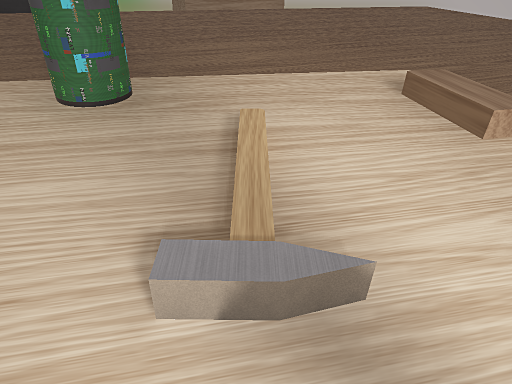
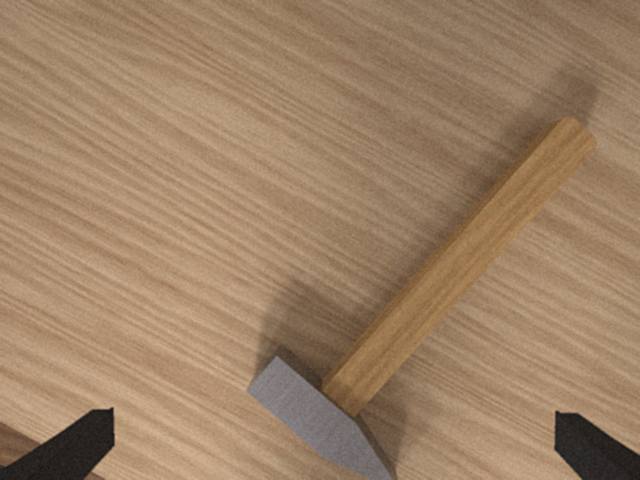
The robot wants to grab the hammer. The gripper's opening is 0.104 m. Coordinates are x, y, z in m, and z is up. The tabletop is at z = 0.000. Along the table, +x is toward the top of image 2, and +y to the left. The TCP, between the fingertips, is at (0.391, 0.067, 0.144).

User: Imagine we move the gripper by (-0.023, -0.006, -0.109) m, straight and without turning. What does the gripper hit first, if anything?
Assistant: Nothing

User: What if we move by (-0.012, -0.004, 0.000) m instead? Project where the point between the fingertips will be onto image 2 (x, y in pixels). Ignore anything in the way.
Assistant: (350, 475)

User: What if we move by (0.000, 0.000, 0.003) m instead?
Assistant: (332, 434)
